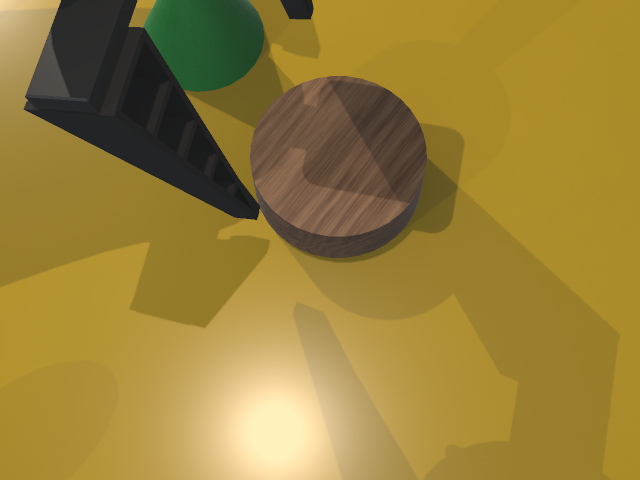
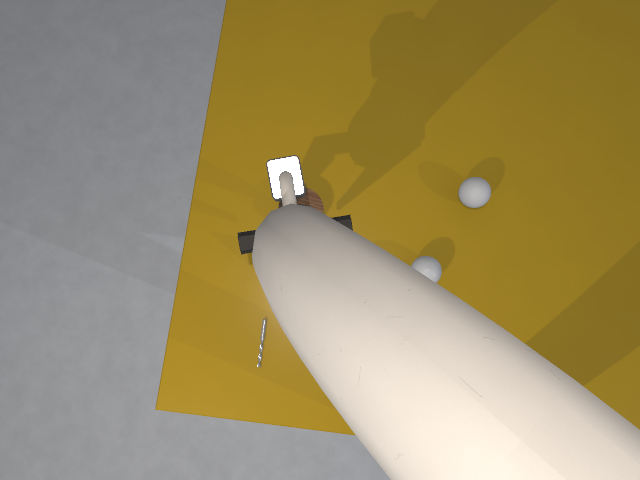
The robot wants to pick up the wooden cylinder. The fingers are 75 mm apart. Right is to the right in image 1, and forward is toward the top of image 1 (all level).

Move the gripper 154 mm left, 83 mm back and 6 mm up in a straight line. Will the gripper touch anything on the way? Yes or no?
No
